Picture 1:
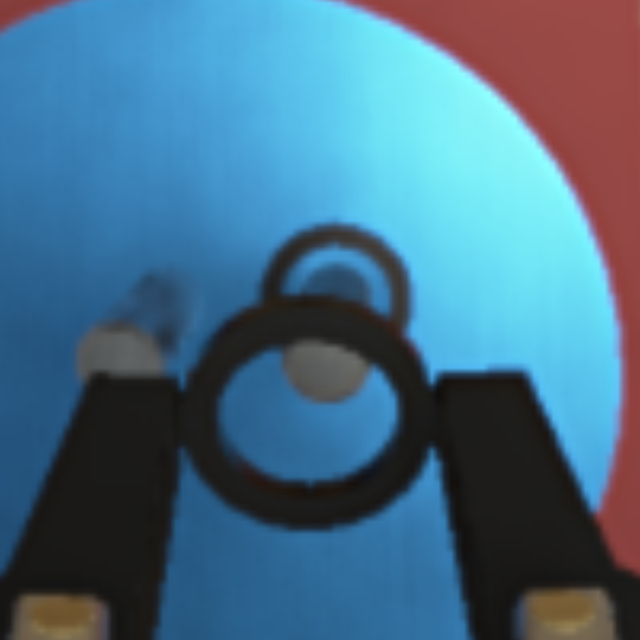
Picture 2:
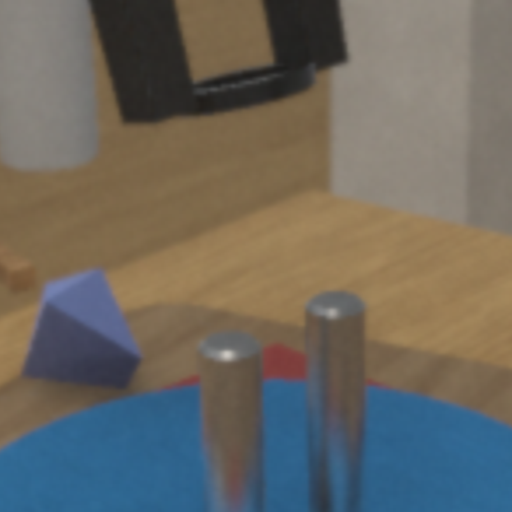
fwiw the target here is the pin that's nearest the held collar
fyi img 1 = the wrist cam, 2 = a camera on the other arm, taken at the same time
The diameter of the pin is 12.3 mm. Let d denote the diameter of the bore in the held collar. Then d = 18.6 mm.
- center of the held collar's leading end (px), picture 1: (308, 406)
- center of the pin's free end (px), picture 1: (326, 363)
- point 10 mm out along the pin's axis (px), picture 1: (323, 379)
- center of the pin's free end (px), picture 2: (229, 340)
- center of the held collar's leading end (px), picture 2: (243, 99)
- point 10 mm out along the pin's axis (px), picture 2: (228, 291)
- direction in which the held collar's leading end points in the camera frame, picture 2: [0.21, 0.94, 0.26]
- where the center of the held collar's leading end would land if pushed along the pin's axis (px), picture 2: (251, 349)
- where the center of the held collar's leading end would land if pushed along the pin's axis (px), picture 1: (324, 322)
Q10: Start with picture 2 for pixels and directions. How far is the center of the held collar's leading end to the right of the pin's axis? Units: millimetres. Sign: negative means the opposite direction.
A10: 4.0
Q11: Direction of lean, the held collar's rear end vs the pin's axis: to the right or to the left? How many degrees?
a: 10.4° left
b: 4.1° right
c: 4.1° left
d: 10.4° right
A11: a
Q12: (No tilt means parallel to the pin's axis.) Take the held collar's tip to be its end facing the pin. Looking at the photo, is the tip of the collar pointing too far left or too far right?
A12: It's pointing too far right.
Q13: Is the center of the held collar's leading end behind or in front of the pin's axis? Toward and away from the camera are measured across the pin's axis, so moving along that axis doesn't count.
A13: in front
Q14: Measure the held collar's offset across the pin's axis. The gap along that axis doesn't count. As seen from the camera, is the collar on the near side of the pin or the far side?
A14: near
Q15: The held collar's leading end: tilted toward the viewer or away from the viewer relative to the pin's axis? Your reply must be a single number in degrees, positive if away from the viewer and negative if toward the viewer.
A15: -8.1
